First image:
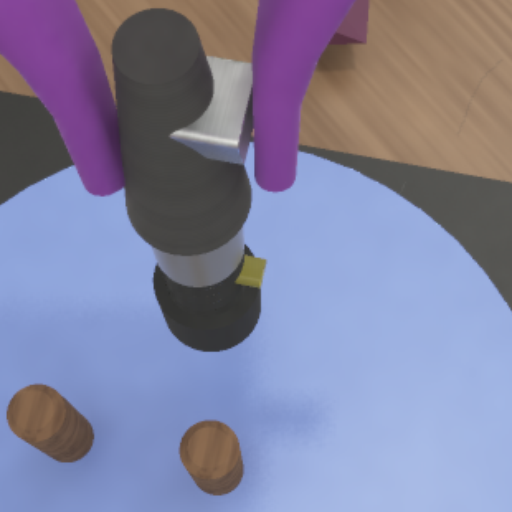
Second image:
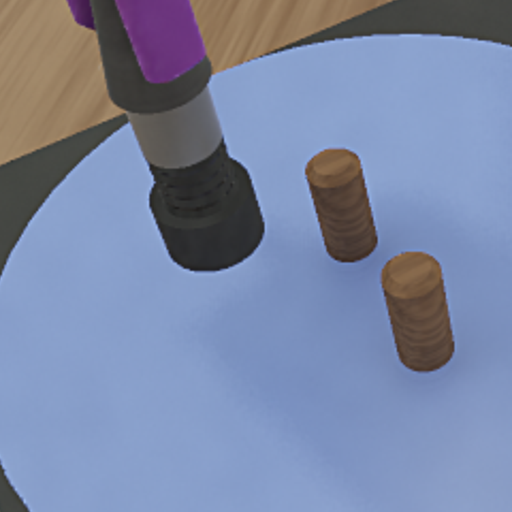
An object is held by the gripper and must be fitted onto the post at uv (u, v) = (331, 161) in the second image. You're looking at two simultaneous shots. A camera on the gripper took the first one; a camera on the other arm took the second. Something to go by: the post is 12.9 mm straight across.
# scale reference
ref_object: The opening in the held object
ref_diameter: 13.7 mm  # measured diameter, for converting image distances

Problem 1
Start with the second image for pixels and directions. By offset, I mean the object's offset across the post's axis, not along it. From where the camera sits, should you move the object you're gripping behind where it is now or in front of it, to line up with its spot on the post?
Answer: Behind

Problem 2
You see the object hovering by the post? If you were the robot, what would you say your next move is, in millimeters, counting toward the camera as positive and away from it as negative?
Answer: -12 mm

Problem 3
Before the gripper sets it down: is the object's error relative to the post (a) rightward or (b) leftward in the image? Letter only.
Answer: b

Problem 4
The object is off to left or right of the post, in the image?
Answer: Left
